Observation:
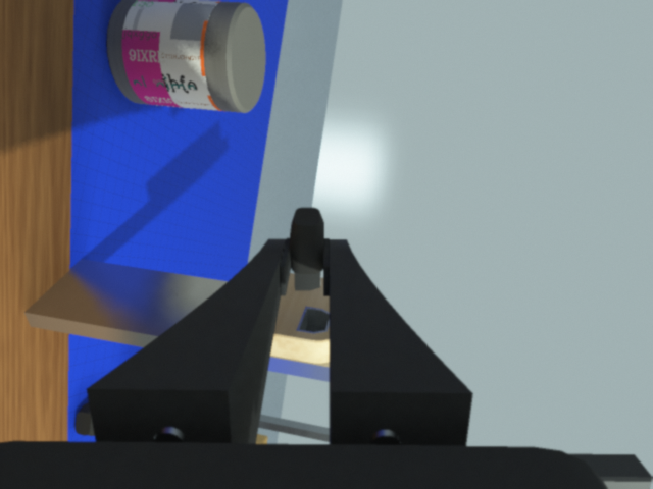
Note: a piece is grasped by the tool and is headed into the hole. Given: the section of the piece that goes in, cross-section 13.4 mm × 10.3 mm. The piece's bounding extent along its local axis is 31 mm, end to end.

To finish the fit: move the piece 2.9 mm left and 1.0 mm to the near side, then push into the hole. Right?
No. That move goes the wrong way. Roll the piece 12 degrees clockwise, as seen from its tail end. Move the piece 2.9 mm right and 1.0 mm to the near side. Then push it straight in.
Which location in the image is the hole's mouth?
(315, 320)
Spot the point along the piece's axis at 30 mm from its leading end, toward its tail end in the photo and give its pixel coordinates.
(307, 218)
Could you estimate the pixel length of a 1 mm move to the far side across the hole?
1.6
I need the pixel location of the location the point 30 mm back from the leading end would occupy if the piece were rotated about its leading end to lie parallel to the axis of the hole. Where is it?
(307, 218)
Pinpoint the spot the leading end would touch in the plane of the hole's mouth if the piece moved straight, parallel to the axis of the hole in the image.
(308, 319)
